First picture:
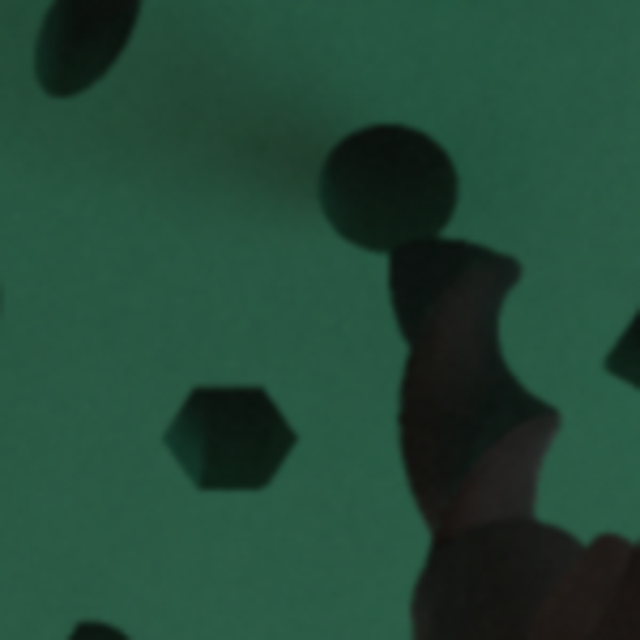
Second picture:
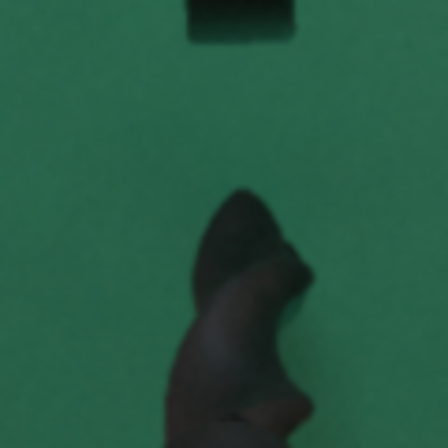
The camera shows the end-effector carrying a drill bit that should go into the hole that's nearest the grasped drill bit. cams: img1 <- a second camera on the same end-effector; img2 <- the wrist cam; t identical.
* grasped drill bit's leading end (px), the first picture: [454, 266]
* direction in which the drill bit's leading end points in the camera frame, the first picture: [-0.12, -0.34, 0.93]
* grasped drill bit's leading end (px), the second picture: [258, 239]

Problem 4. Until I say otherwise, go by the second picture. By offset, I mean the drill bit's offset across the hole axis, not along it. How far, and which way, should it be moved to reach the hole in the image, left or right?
1.1 mm left

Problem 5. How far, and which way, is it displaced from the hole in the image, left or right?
1.1 mm right
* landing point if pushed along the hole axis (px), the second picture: [256, 219]
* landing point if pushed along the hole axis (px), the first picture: [452, 235]

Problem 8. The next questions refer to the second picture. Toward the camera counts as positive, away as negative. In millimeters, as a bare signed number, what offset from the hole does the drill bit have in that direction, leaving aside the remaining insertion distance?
5.7
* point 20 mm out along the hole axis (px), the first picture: [386, 311]
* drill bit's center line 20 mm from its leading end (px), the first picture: [474, 387]

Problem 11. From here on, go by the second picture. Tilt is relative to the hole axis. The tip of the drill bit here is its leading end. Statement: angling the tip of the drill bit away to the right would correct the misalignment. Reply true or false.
false

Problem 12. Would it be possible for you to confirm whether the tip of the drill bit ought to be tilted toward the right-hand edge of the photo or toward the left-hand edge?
It ought to be tilted toward the left-hand edge.
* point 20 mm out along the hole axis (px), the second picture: [256, 376]
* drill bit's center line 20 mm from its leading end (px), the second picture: [247, 331]
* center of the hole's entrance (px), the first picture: [388, 189]
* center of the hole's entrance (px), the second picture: [249, 283]

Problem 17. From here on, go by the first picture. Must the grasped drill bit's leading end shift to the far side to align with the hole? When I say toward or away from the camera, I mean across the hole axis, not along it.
no

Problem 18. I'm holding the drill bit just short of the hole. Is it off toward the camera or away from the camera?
It's off away from the camera.

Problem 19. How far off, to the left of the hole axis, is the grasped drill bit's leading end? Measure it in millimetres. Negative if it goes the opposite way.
-4.5

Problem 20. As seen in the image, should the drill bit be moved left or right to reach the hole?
Left

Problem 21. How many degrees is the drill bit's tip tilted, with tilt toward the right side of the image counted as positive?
-2°
